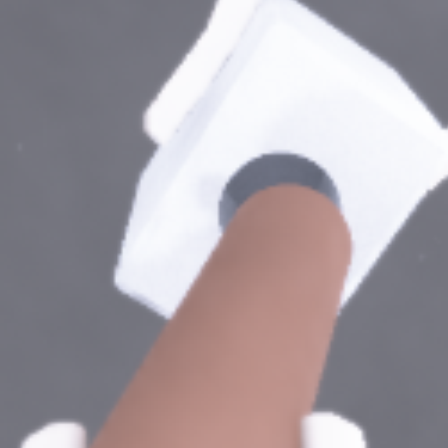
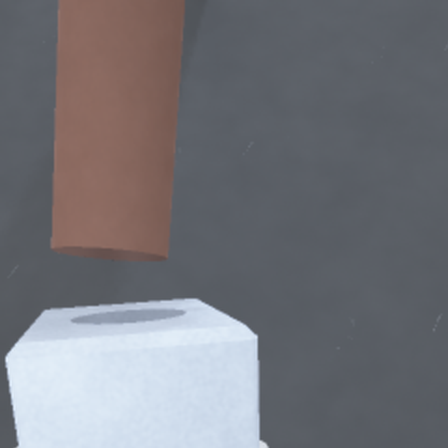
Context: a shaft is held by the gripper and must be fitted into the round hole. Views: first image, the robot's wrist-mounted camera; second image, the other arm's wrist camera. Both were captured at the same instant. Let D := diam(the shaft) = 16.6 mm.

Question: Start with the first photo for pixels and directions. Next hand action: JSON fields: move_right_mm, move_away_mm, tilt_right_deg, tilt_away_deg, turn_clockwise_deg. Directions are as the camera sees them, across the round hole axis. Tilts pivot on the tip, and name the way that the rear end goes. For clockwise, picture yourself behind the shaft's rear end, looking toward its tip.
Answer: {"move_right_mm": -0.5, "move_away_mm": -2.1, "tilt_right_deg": 10, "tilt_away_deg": 1, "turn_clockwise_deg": 0}
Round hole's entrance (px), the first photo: (280, 214)
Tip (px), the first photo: (289, 247)
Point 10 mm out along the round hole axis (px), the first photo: (283, 235)
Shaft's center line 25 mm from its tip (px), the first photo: (260, 313)
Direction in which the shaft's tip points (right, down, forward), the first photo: [0.16, -0.45, 0.88]
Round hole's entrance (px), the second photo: (128, 316)
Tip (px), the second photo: (110, 254)
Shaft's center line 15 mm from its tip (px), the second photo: (115, 141)
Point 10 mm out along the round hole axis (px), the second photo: (122, 243)
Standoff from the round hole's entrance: 9 mm
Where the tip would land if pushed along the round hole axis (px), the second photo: (115, 316)
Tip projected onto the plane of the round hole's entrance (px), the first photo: (286, 228)

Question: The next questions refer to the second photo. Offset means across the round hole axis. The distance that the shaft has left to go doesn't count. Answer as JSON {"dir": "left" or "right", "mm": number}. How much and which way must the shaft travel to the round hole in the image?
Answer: {"dir": "right", "mm": 2}

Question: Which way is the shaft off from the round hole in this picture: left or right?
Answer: left
